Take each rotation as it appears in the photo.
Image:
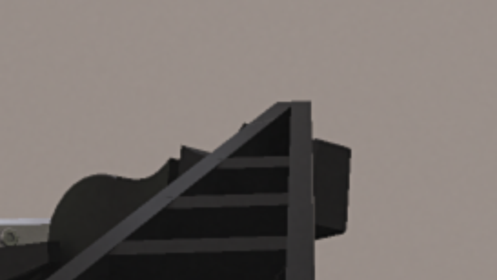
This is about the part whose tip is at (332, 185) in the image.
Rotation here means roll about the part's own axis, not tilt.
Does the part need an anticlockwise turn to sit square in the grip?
yes
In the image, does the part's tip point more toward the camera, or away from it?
toward
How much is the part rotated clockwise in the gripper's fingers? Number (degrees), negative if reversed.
12
